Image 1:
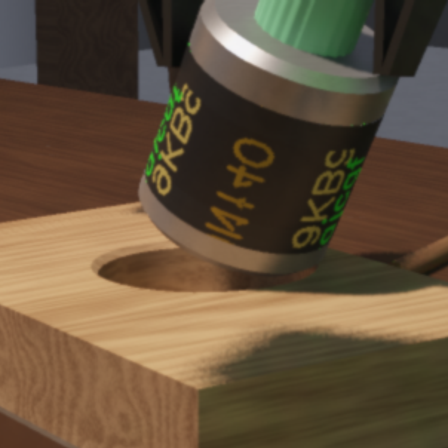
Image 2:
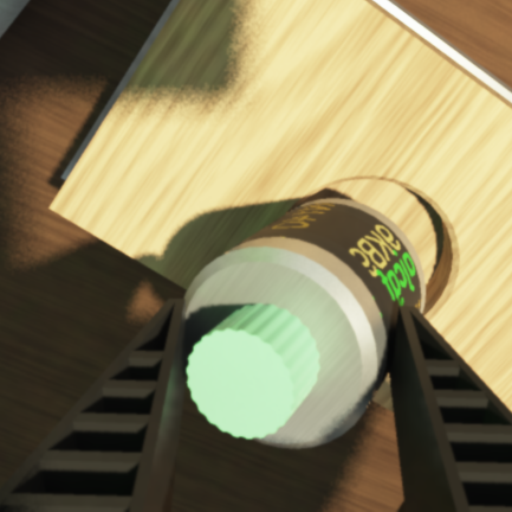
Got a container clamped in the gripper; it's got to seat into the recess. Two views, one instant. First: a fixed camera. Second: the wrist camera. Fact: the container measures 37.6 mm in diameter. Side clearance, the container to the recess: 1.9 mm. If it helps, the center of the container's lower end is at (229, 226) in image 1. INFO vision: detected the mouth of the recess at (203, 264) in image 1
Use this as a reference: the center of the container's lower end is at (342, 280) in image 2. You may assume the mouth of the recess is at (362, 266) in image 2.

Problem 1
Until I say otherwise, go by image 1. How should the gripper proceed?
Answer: Tilt the container's tail end 18° to the left and 16° away from the viewer, pivoting on its leading end. Move the container 4.8 mm to the left and 2.3 mm away from the viewer. Then slide it straight in.
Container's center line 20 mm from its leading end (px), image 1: (264, 135)
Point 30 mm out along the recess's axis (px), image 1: (204, 108)
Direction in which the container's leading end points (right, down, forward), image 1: [-0.26, 0.77, 0.58]
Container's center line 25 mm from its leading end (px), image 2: (301, 321)
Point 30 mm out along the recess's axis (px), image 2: (378, 337)
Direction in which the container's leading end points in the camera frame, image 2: [0.38, -0.25, 0.89]
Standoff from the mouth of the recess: 7.9 mm
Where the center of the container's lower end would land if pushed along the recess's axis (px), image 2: (339, 264)
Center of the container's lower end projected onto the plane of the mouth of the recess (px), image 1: (229, 266)
